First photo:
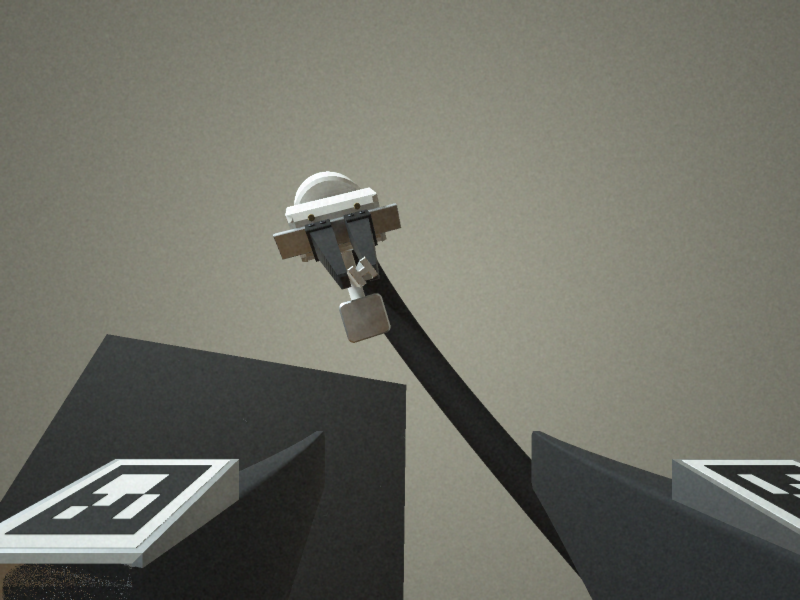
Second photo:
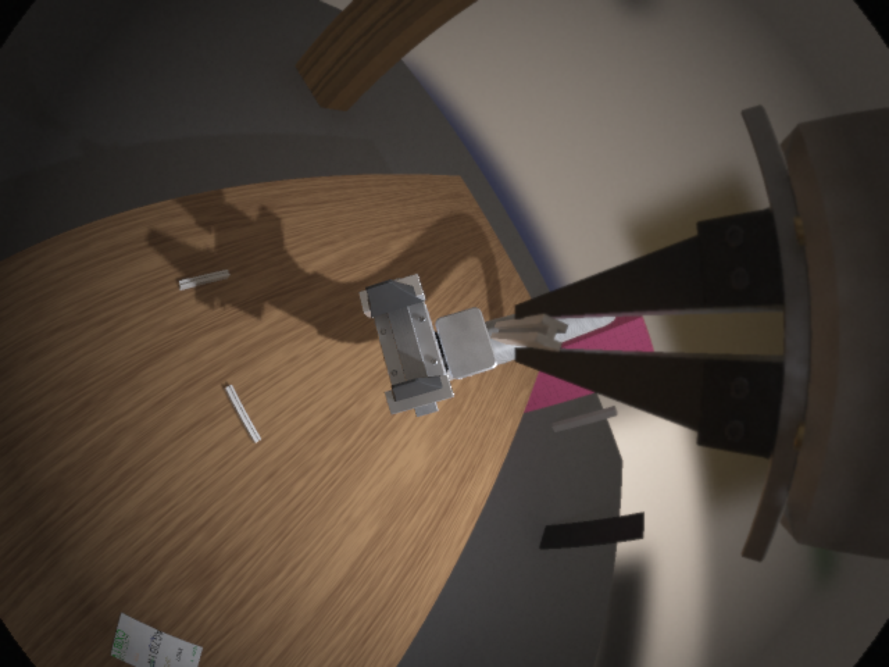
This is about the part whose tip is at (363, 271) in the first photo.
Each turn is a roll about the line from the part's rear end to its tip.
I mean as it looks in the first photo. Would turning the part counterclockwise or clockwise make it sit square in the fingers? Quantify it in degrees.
clockwise, 21°
